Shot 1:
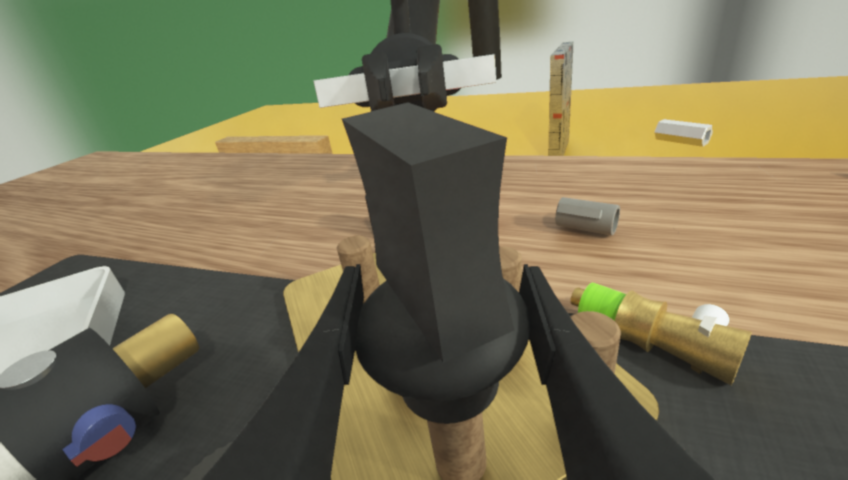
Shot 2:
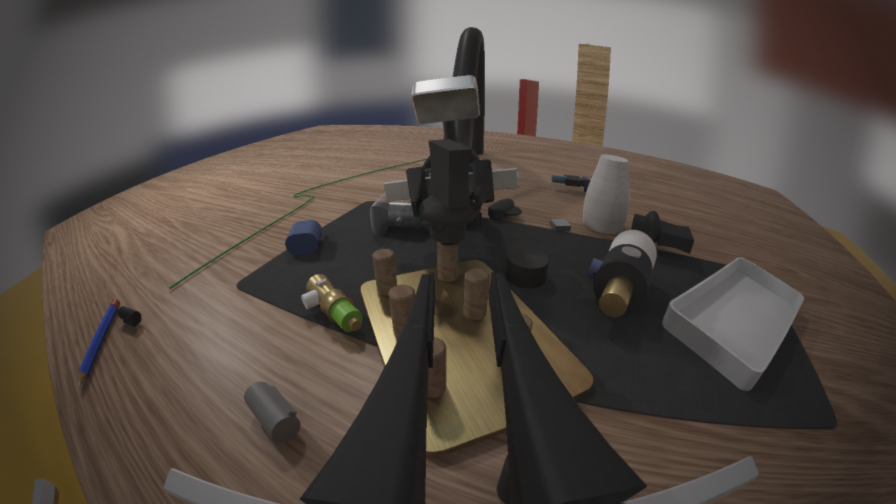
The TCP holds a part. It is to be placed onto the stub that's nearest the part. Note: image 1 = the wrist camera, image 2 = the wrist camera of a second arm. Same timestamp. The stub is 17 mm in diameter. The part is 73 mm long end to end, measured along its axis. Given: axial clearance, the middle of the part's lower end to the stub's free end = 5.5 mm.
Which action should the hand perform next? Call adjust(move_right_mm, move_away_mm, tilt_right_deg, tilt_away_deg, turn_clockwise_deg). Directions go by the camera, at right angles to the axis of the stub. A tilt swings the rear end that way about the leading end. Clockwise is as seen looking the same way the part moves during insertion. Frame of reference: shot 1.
adjust(0.0, -0.1, 0, 0, 0)
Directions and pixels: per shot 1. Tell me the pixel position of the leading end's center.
x=449, y=380
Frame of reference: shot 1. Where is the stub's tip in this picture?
x=451, y=393
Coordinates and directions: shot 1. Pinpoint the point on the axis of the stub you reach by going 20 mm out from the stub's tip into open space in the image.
x=443, y=343
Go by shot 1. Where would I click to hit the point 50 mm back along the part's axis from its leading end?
x=425, y=228
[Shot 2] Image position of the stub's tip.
x=447, y=241
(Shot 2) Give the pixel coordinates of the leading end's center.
x=447, y=235
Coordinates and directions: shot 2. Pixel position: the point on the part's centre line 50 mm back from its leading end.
x=448, y=174
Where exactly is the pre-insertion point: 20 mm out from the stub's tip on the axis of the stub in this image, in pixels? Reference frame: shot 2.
x=447, y=218
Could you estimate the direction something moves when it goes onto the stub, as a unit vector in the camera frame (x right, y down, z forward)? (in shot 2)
[0.00, 0.88, 0.48]
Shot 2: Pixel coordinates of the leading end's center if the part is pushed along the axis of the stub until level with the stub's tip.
x=447, y=241
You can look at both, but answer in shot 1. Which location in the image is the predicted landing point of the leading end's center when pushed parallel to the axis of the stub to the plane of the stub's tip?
x=451, y=393
